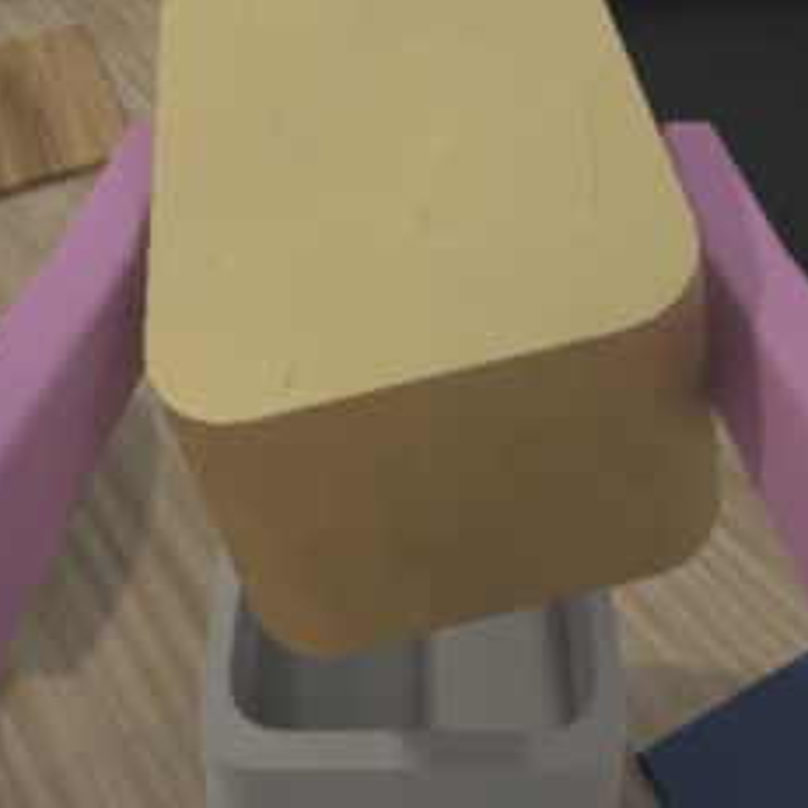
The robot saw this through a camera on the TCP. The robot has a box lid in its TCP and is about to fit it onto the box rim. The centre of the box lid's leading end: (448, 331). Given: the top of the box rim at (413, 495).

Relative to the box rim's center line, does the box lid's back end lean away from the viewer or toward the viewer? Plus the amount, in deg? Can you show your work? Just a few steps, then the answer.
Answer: If it were straight, the box lid would be seen about 42° from end-on
It's seen about 36° from end-on
Its back end leans 42 - 36 = 6° toward the viewer, so its lower end points away from the viewer
Answer: toward, 6 degrees
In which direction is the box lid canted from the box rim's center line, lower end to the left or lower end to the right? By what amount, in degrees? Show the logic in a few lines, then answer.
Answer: Lower end at (448, 331)
30 mm back along its center line: (398, 132)
If it were straight, that would be at (451, 103)
The difference has a component of 52.2 px to the left
At about 10.42 px/mm, that's 52.2 / 10.42 = 5.0 mm
Its back end leans asin(5.0 / 30) = 10° that way, so its lower end points to the right
Answer: right, 10 degrees
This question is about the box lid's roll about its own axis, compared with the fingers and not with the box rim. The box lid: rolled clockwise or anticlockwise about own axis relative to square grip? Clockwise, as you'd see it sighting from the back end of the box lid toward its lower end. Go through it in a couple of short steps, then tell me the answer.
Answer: Across its lower end, its midline runs from (242, 381) to (651, 282)
Square in the fingers, that would run from (244, 353) to (658, 308)
So it's rolled about 8° anticlockwise
Answer: anticlockwise
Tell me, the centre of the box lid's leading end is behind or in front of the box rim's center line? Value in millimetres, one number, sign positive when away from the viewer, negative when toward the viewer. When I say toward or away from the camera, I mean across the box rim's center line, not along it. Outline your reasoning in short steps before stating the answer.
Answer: Lower end at (448, 331), box rim at (413, 495)
Gap along the axis ≈ 18.9 mm
Pushed straight on, it lands at (446, 455)
Its miss has a component of 40.3 px away from the viewer
Scale that way ≈ 8.26 px/mm
Offset = 40.3 / 8.26 = 4.9 mm
Answer: 4.9
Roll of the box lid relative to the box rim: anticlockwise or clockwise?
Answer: anticlockwise
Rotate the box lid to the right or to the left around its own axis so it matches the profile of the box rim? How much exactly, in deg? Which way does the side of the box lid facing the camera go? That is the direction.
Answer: left, 8 degrees
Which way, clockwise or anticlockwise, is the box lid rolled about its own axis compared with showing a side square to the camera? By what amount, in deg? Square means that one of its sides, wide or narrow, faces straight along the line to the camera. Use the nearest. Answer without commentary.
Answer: clockwise, 3 degrees
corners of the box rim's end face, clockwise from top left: (257, 303), (572, 303), (636, 769), (188, 769)
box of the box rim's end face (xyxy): [188, 303, 636, 769]
